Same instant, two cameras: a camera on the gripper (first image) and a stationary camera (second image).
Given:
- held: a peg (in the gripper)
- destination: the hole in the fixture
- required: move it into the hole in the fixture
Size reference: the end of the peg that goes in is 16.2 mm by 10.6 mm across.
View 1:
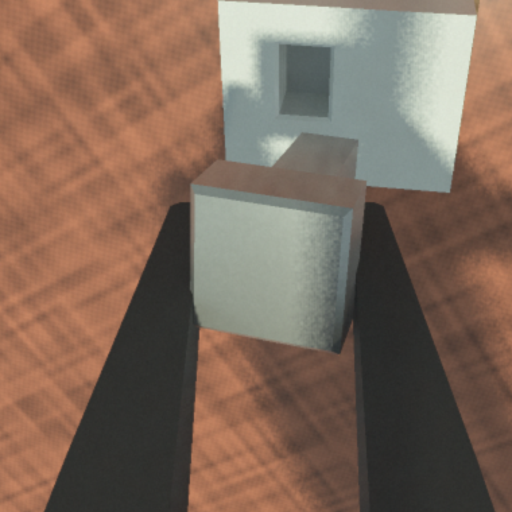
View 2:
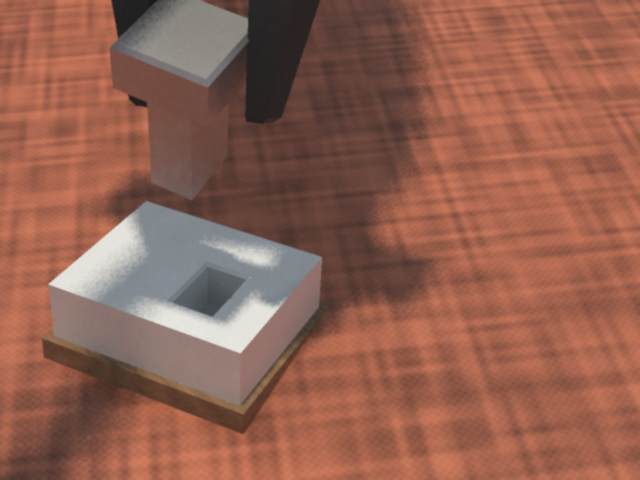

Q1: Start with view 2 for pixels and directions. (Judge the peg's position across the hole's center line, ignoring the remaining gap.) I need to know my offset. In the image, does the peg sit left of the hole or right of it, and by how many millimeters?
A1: Left of it, 4.3 mm
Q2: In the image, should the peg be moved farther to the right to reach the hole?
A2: Yes
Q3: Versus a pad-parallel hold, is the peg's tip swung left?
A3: yes
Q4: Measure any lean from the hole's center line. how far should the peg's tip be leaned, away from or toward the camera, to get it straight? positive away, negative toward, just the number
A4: -15°
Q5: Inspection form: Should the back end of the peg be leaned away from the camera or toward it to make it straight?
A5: The back end should be leaned 15° away from the camera.
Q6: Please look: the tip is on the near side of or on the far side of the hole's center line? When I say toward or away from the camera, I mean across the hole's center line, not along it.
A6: far side
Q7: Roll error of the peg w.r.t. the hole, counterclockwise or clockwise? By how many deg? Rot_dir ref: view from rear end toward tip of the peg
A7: 0°
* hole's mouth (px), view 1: [303, 83]
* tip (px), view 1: [327, 177]
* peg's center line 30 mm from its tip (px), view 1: [283, 244]
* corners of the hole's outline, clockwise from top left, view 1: [278, 45], [330, 48], [327, 119], [278, 115]
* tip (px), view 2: [190, 169]
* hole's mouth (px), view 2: [210, 288]
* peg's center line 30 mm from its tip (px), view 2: [188, 69]
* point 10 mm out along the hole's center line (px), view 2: [209, 254]
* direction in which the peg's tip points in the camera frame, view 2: [-0.08, 0.65, 0.76]
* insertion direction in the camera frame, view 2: [-0.05, 0.82, 0.56]
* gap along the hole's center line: 28.3 mm
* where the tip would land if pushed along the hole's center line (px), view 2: [191, 268]
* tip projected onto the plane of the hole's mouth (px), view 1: [339, 106]
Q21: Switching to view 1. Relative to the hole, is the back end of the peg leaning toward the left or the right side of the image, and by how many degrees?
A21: Toward the left side, 10 degrees
